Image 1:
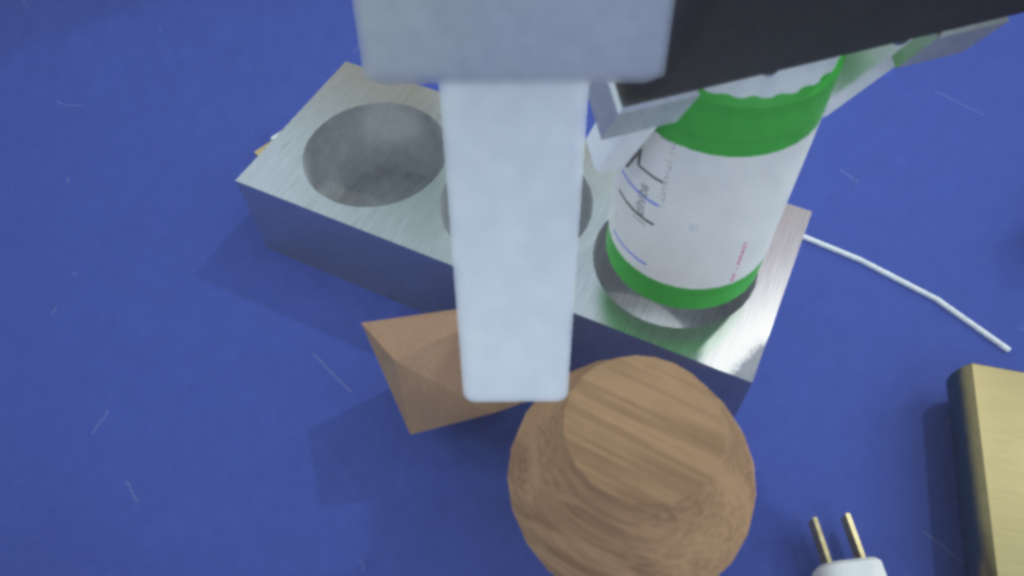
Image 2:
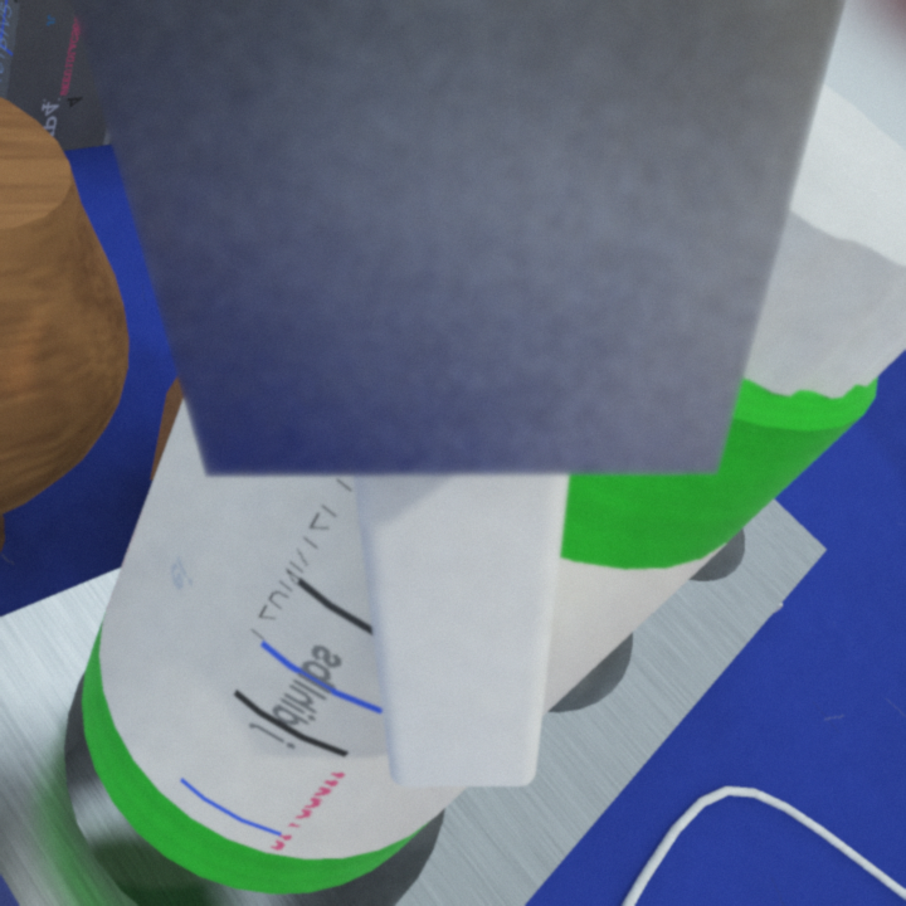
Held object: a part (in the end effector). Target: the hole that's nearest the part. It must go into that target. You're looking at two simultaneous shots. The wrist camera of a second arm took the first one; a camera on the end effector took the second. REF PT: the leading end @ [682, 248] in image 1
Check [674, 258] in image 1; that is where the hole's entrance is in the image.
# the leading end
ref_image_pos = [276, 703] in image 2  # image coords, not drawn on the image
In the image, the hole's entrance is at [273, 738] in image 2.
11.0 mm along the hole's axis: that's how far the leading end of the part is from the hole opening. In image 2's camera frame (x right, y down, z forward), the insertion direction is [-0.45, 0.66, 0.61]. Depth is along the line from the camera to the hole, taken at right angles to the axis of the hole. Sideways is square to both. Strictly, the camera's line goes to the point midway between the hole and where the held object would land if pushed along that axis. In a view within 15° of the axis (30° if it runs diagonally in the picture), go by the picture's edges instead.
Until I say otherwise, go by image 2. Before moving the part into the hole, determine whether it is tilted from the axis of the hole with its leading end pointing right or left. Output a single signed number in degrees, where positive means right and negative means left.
0.1
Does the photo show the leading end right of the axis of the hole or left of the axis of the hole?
Left
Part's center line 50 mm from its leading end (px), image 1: [705, 158]
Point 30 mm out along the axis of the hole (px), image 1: [686, 210]
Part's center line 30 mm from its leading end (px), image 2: [343, 601]
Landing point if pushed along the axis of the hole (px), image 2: [255, 734]
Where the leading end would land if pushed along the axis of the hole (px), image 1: [677, 264]
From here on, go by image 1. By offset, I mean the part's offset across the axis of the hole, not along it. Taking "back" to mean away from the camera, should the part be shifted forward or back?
back
